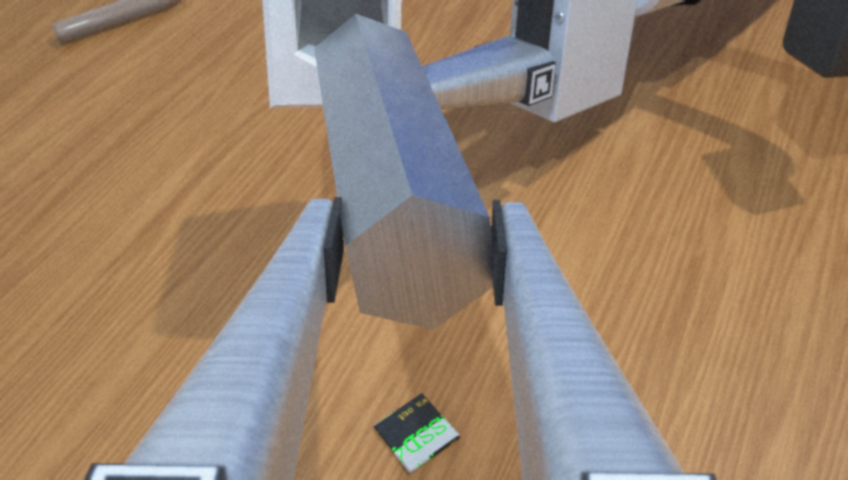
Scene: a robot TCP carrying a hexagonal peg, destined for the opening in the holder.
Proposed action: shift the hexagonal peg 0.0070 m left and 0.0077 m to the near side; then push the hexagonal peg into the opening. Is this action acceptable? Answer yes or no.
No. Tilt the hexagonal peg's back end 4° left, pivoting on its leading end. Turn it 9° clockwise, as seen from its back end. Then make that move, and guide it straight in.
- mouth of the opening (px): [342, 27]
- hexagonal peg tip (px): [364, 65]
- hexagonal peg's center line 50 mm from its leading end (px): [382, 127]
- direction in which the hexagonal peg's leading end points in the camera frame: [-0.17, -0.53, 0.83]
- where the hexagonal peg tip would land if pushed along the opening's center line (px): [363, 48]
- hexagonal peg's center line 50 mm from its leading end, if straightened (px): [369, 130]
